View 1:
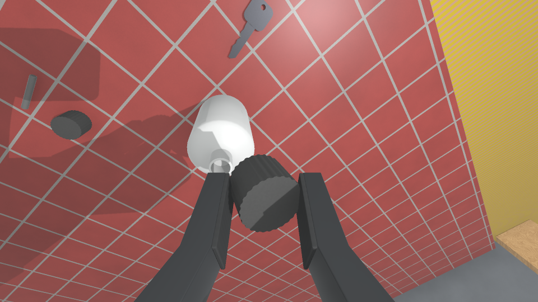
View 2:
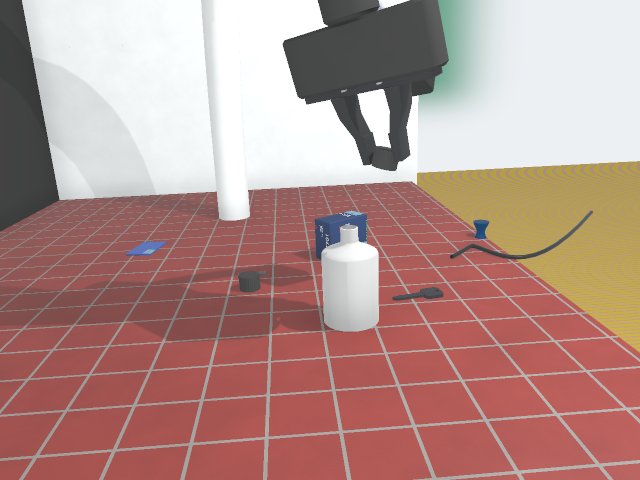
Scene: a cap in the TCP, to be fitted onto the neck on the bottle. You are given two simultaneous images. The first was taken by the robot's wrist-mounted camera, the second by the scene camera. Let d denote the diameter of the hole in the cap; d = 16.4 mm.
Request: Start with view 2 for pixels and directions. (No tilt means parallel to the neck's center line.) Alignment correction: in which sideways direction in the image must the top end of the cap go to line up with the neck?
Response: Left
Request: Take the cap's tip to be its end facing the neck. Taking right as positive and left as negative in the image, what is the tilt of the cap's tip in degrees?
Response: -13°
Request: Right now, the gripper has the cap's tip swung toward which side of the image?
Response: Left
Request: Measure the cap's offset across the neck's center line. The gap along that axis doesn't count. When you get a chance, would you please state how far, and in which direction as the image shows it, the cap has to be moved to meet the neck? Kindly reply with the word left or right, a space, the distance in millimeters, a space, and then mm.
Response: left 30.9 mm
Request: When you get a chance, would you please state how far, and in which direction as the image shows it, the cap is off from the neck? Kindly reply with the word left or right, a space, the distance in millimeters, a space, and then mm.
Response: right 30.9 mm
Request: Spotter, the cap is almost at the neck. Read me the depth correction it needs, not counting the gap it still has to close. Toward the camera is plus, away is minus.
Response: +13.8 mm
